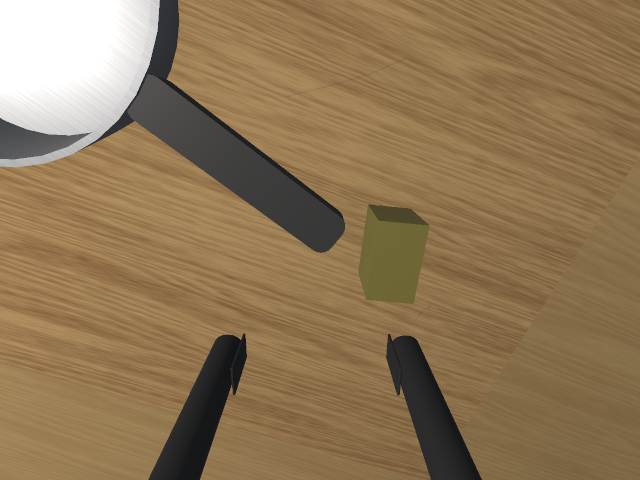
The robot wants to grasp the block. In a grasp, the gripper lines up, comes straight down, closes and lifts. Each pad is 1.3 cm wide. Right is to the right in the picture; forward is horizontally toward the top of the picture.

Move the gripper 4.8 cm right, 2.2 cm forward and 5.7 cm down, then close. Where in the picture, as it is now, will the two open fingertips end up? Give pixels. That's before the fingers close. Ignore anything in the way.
(342, 256) and (450, 256)

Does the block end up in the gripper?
Yes

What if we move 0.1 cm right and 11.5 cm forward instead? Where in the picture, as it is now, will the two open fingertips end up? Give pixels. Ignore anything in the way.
(228, 69) and (410, 71)

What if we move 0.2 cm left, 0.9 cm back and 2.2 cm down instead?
(251, 333) and (374, 334)

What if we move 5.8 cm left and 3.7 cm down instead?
(156, 305) and (272, 306)
